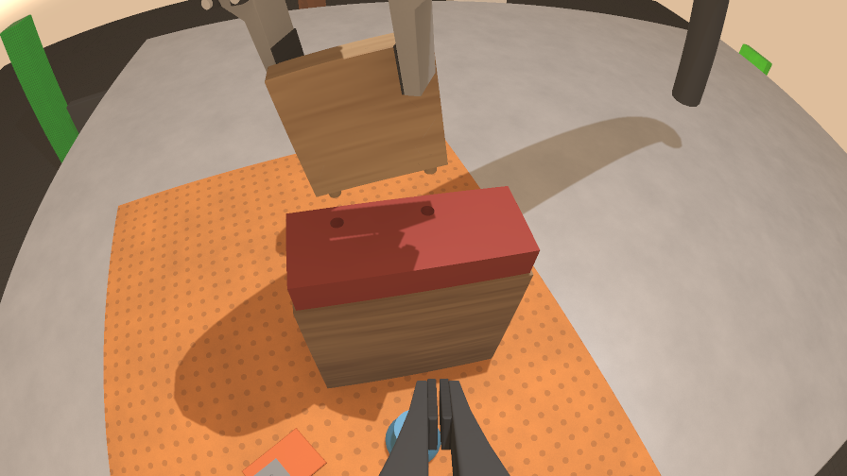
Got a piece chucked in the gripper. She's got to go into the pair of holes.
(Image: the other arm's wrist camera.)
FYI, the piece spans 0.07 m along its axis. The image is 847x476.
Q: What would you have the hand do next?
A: Tilt the piece's rear end 11 deg to the right and 2 deg away from the viewer, pivoting on its leading end. Shift the piece 3.3 mm toward the viewer. Then slide it straight in.
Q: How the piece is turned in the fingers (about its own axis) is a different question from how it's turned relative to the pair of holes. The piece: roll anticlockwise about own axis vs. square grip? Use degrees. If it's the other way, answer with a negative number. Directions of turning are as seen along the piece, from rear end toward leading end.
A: 30
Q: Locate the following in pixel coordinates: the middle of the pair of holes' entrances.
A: [382, 216]
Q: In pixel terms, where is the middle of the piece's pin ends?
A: [382, 182]
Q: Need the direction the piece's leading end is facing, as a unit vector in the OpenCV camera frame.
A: [0.12, 0.59, 0.80]
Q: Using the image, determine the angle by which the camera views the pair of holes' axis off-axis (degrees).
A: 42 deg
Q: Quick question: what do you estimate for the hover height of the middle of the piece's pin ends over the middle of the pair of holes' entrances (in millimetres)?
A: 20.2 mm
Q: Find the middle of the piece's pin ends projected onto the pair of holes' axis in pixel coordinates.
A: [381, 187]
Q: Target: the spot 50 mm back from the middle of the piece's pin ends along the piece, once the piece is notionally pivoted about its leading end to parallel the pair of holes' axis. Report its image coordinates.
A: [381, 88]
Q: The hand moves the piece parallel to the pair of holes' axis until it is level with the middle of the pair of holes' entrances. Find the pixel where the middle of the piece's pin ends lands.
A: [383, 211]
